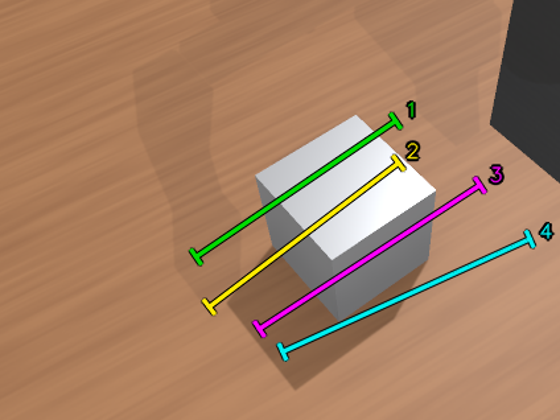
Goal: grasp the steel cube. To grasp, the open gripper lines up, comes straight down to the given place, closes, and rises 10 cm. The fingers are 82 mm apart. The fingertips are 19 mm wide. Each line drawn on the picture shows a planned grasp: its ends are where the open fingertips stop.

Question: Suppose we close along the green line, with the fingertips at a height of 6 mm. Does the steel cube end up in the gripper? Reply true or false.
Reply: false
